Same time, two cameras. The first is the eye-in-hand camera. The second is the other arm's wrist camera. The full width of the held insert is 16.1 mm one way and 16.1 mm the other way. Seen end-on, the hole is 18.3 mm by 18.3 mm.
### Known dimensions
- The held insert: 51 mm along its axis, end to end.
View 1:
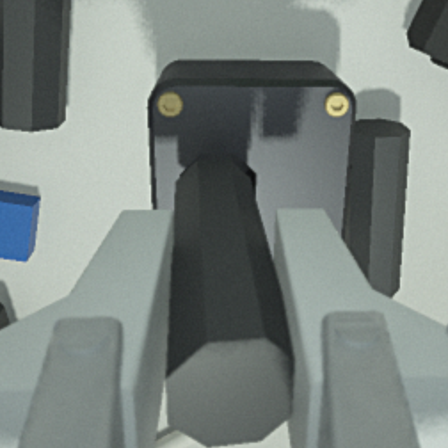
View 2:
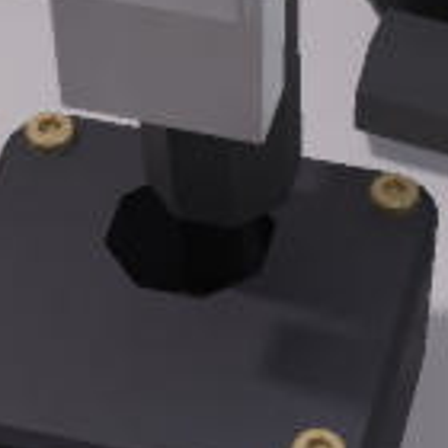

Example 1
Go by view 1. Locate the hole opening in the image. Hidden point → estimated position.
(218, 188)

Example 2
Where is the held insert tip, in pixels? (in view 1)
(213, 193)

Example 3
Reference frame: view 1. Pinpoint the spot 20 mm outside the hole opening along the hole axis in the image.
(218, 231)

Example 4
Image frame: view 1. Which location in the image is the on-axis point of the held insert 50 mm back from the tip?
(234, 387)

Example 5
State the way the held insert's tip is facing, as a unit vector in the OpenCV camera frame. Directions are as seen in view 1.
[-0.14, -0.32, 0.93]

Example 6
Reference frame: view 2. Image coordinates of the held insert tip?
(224, 167)

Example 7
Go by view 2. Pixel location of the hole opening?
(190, 233)

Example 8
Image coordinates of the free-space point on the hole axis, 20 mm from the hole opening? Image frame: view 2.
(187, 106)

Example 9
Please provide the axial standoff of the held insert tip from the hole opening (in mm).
10.5 mm

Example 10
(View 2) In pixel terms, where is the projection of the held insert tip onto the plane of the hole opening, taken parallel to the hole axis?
(224, 231)

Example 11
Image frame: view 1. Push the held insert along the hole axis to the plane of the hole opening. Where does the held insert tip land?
(213, 174)

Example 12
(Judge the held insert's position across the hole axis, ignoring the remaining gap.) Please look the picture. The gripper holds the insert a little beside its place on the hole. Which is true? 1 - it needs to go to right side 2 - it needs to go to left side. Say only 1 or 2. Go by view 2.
2

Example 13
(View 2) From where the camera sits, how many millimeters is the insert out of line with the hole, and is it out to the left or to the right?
3.9 mm, to the right

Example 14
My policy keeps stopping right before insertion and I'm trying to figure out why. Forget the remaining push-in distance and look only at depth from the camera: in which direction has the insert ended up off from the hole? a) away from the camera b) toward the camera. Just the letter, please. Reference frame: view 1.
b

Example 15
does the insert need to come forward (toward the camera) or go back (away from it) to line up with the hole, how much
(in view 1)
back, 3.7 mm
